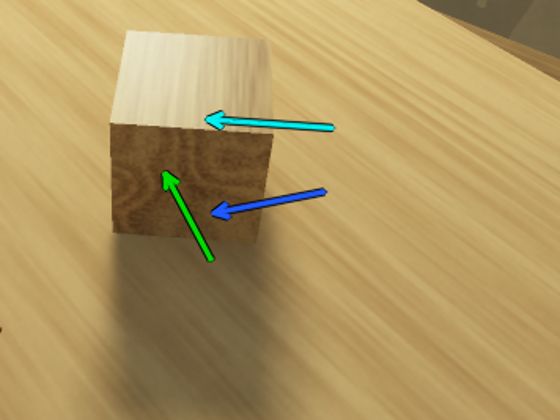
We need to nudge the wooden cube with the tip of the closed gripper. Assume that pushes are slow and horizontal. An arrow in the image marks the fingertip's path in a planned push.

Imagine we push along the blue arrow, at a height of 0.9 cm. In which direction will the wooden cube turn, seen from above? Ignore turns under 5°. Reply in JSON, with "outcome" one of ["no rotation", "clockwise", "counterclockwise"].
{"outcome": "clockwise"}
